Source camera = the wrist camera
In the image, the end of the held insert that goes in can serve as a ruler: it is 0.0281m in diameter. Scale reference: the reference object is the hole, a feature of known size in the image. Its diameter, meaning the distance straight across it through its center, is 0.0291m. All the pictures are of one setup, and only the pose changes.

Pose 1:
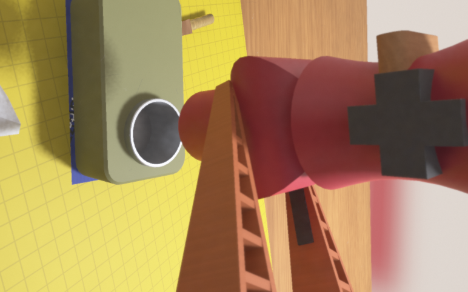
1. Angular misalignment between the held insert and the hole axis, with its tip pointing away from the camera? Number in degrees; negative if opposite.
5
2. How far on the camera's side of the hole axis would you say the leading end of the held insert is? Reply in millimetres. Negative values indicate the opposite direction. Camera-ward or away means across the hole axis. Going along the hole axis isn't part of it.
1.4
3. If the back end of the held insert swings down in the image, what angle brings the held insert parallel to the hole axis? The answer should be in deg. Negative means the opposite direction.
3
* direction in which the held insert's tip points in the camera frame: [-0.60, 0.05, 0.80]

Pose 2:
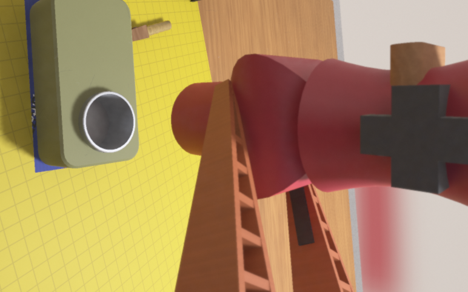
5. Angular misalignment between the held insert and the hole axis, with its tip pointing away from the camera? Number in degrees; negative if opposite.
1
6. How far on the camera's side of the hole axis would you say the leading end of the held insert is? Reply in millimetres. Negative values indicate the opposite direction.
1.8
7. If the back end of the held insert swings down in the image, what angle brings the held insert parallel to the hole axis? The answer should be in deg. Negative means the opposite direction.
-4
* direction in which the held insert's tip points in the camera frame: [-0.67, -0.02, 0.74]

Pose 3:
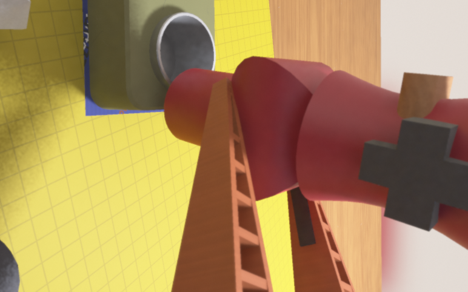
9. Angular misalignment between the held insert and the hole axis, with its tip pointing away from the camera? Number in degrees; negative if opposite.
-3
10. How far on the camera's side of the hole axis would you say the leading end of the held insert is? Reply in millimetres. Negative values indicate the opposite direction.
3.8
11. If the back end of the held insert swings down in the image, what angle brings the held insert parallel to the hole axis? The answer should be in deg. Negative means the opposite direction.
-10
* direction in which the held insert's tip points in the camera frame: [-0.70, -0.18, 0.69]

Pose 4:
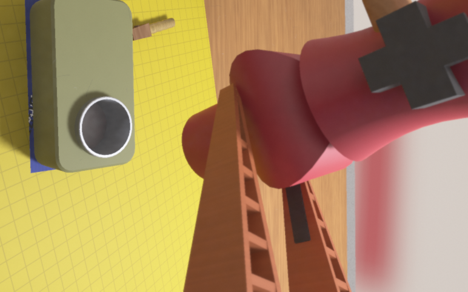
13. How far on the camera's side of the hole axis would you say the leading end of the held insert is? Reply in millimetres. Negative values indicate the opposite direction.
-4.4
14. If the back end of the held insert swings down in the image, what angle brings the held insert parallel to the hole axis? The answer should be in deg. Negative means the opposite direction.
20
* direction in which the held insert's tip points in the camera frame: [-0.64, 0.33, 0.69]

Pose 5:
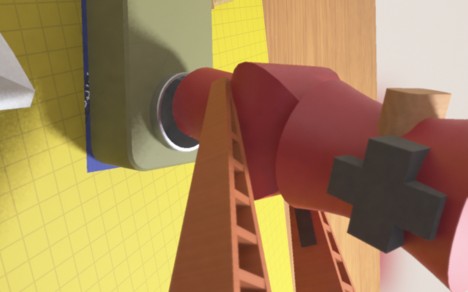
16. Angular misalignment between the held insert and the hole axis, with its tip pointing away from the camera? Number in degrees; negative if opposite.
6
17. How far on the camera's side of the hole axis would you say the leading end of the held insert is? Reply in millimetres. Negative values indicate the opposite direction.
-2.4
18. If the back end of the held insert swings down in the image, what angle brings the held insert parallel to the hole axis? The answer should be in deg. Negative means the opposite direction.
-14
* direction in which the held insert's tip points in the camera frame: [-0.57, -0.24, 0.78]

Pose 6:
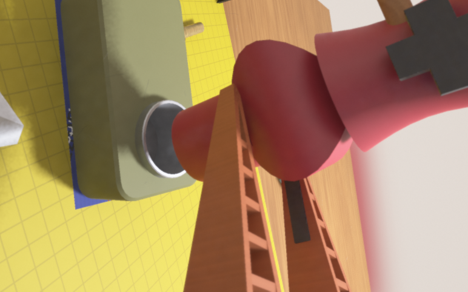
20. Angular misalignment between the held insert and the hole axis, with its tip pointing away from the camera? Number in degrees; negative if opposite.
-10
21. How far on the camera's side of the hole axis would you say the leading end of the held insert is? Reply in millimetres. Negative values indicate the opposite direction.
3.1
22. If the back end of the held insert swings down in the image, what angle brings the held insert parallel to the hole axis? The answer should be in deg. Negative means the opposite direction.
13
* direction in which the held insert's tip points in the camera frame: [-0.78, 0.35, 0.52]

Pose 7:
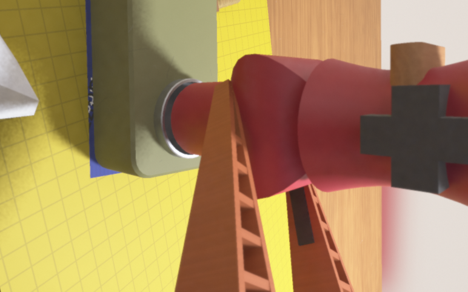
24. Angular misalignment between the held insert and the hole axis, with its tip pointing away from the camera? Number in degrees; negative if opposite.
0
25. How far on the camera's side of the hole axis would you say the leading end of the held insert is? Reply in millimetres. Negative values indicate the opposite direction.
0.0
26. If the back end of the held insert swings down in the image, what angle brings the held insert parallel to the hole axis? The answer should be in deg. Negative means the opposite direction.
0
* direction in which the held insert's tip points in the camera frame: [-0.67, -0.02, 0.74]
